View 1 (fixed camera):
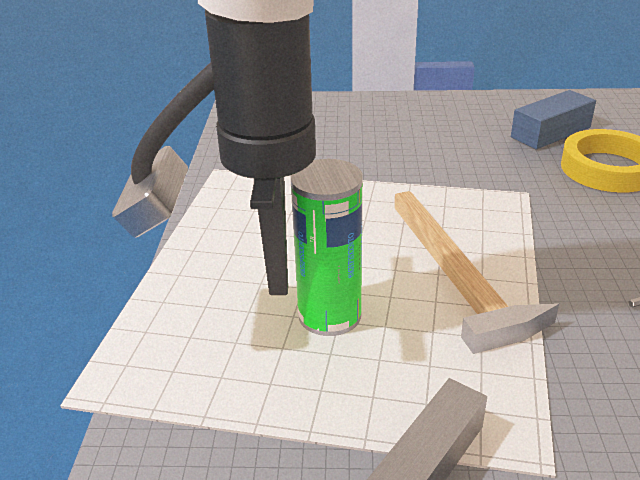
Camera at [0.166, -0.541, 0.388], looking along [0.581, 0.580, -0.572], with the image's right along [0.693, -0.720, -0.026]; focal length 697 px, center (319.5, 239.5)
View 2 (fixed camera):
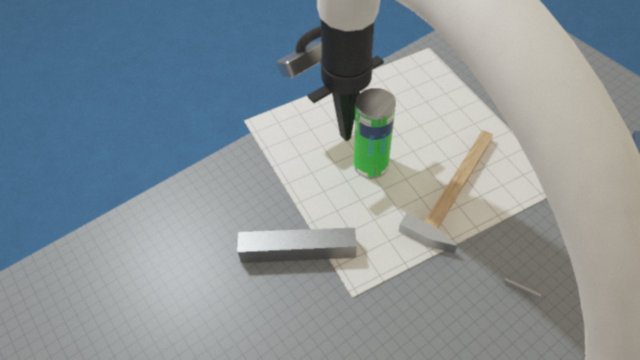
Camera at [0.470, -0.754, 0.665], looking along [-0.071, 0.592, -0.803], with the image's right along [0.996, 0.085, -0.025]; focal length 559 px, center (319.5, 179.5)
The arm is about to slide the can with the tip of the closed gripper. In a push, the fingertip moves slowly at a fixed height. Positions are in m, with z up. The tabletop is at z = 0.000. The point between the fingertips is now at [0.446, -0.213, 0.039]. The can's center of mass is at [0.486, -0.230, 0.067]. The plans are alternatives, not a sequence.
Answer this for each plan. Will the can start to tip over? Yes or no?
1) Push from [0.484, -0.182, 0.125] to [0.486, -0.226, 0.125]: Yes
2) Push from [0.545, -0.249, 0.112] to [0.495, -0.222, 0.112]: Yes
